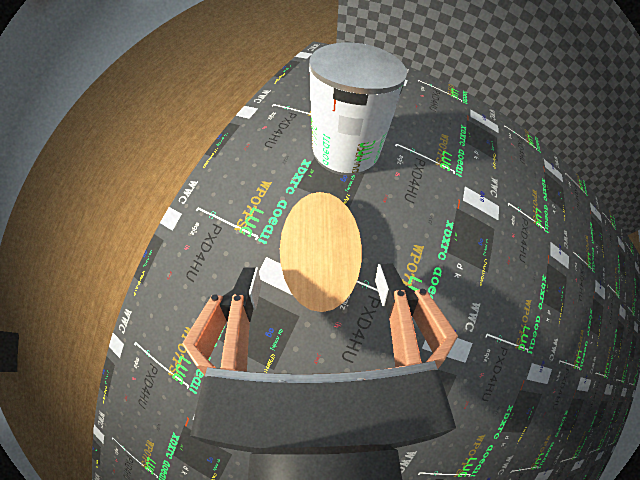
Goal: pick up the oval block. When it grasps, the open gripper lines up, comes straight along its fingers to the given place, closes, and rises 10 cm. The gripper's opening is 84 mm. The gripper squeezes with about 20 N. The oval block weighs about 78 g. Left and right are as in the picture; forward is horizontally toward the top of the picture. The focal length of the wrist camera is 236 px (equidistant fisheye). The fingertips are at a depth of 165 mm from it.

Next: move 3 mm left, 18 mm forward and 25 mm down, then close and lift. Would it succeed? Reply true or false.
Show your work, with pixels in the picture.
Open fingertips: (265, 258) and (365, 256)
Their height above the table: 14 mm
Way in: clear.
The fingers overlap it by 29 mm from their tips.
Width at the pads: 64 mm
Once gripped, the pads press on it head-on.
Weight: about 78 g
Center of mass: (320, 252)
The pads can hold that.
Answer: true
